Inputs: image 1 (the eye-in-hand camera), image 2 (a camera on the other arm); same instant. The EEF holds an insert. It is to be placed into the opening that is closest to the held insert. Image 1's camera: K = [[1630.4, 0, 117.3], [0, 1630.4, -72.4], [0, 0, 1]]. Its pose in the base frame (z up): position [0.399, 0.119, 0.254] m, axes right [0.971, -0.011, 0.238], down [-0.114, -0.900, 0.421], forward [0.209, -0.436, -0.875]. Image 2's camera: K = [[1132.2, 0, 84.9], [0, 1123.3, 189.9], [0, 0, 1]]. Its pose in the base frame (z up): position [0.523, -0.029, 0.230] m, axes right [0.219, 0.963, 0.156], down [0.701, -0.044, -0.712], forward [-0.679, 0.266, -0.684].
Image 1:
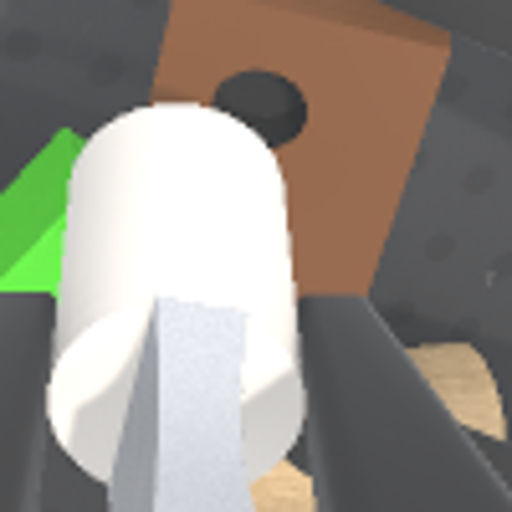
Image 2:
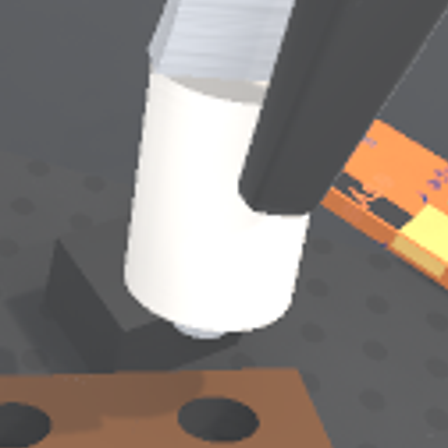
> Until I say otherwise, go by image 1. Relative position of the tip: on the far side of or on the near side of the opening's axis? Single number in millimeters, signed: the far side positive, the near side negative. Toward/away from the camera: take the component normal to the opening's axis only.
0.9
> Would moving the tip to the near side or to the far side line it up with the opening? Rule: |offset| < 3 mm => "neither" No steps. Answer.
neither
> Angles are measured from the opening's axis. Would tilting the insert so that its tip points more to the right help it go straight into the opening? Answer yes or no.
yes
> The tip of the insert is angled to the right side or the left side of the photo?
It is angled to the left side.
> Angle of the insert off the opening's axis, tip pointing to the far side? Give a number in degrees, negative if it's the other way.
4
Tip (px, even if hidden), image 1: (176, 160)
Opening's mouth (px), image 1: (259, 110)
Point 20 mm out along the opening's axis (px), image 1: (243, 228)
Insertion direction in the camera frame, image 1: [0.15, -0.48, 0.86]
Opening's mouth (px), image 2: (218, 419)
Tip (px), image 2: (200, 321)
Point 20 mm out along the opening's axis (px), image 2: (226, 281)
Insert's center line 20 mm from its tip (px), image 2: (223, 188)
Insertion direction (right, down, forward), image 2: [-0.01, 0.92, 0.38]
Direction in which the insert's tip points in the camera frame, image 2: [-0.09, 0.87, 0.48]
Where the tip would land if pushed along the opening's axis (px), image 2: (197, 387)
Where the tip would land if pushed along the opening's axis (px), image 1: (187, 104)
